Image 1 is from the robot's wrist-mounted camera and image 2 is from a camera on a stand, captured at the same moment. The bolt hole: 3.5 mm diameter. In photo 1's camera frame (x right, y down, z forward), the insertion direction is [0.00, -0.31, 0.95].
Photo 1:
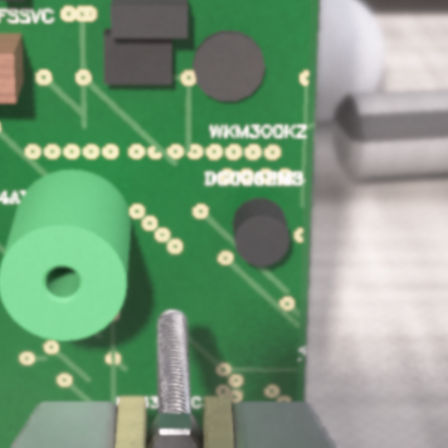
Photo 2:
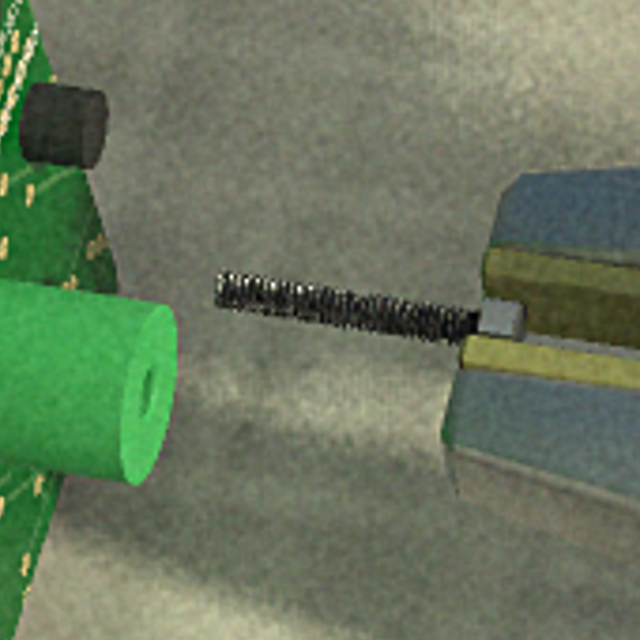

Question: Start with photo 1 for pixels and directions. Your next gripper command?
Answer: Move the grasped fastener 11 mm to the left and 2 mm nearer to the camera. Then slide it straight in.
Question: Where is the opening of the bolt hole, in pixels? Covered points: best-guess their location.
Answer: (62, 283)
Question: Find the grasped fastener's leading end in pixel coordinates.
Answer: (172, 322)
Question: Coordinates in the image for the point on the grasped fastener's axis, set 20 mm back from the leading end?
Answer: (174, 440)
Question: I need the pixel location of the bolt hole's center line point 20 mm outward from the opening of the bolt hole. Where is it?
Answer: (43, 390)
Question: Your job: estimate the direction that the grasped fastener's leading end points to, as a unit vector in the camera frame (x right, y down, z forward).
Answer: [-0.01, -0.33, 0.94]
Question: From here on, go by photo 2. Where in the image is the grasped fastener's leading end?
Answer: (219, 289)
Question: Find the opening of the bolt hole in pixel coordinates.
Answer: (149, 394)
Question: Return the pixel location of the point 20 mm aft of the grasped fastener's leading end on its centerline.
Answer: (491, 331)
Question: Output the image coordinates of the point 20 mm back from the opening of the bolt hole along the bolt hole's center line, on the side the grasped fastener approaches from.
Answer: (429, 439)
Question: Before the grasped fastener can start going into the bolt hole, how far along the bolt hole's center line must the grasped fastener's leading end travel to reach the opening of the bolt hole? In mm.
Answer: 2 mm
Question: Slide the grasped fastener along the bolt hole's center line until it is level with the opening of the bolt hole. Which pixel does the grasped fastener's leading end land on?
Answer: (197, 285)
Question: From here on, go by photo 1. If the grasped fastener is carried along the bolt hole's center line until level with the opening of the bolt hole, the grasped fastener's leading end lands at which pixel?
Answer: (172, 314)
